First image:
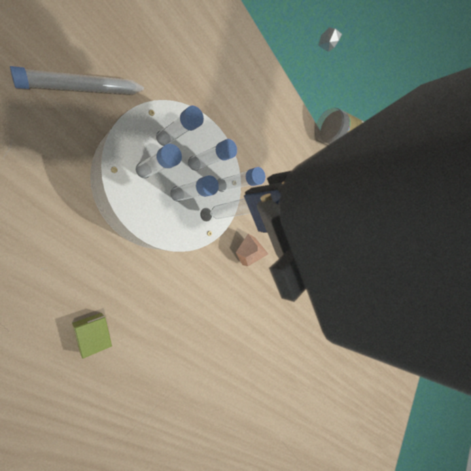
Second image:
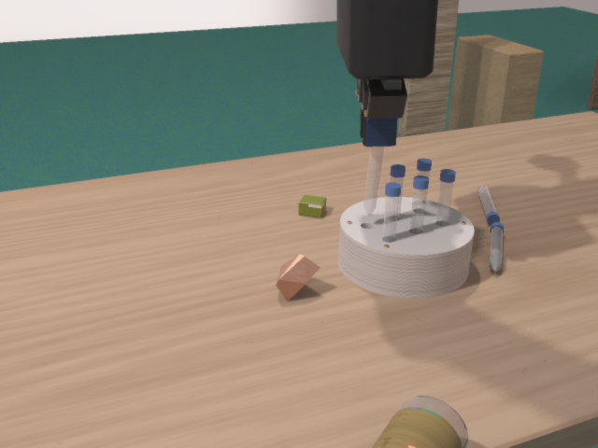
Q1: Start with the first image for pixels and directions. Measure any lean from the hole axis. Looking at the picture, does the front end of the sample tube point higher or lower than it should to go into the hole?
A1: lower
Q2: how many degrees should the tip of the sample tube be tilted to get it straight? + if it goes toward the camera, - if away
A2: +2°
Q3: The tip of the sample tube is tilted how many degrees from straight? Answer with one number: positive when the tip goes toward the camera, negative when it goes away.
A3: -2°
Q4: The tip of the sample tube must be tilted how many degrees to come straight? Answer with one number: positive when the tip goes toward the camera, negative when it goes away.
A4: +2°
